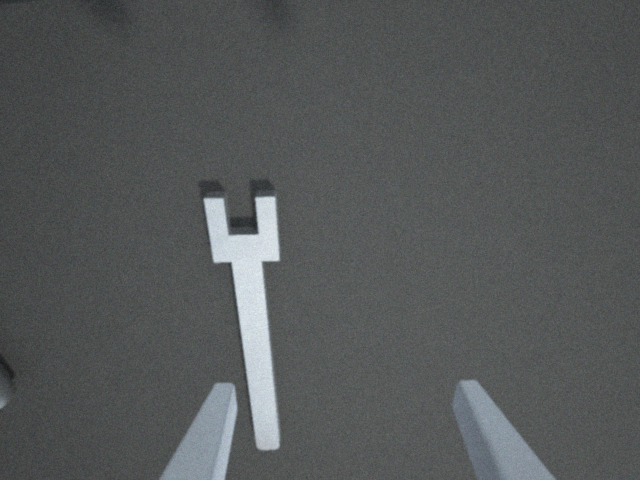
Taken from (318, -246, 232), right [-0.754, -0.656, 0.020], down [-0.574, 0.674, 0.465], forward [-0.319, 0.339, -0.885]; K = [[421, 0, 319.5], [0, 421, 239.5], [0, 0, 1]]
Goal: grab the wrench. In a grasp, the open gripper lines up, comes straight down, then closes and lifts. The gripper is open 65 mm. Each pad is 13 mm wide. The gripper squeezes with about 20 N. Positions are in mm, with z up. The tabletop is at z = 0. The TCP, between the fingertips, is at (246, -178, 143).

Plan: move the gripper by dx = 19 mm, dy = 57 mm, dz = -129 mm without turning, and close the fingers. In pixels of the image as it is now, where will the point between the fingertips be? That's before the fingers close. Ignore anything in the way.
(242, 261)

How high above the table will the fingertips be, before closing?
14 mm

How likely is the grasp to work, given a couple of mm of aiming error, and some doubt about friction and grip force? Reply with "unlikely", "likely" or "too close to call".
unlikely

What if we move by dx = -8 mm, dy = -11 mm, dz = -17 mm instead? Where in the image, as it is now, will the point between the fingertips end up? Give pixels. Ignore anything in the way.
(382, 347)

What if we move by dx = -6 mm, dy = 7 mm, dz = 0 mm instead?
(343, 417)
